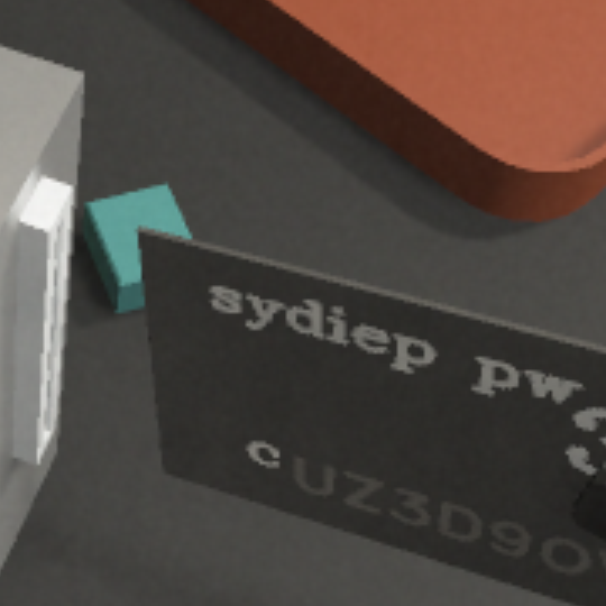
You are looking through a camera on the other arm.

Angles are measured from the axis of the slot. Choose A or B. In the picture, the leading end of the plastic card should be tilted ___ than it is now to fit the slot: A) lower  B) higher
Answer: B
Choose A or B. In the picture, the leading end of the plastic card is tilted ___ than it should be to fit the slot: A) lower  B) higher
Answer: A
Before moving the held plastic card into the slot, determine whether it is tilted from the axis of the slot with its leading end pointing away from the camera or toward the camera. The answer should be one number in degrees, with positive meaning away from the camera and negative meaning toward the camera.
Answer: +10
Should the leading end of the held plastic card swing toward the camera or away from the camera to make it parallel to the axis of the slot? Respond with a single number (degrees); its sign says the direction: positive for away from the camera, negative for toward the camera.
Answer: -10
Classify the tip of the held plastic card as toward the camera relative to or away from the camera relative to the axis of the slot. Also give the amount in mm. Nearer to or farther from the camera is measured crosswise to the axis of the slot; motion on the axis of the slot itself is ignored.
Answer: Hard to tell from this view: probably between 7.0 mm toward and 4.0 mm away. A closer look or another angle would help.
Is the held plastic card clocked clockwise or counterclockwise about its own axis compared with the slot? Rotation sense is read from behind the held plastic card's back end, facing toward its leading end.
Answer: clockwise
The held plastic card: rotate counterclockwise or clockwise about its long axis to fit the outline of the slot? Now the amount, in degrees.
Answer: counterclockwise, 2°
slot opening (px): [53, 340]
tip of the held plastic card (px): [151, 360]
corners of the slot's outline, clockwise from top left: [61, 225], [48, 429], [45, 435], [58, 233]
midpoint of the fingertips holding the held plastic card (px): [591, 474]
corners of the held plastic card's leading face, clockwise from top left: [139, 233], [164, 462], [162, 467], [136, 237]
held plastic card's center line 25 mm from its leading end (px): [322, 410]
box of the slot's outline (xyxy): [45, 225, 61, 435]
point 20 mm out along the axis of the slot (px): [183, 387]
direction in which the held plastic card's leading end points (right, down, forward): [-0.88, -0.28, 0.39]
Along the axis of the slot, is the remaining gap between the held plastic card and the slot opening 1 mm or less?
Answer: no
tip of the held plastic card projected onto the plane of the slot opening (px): [54, 325]
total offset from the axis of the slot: 3.8 mm
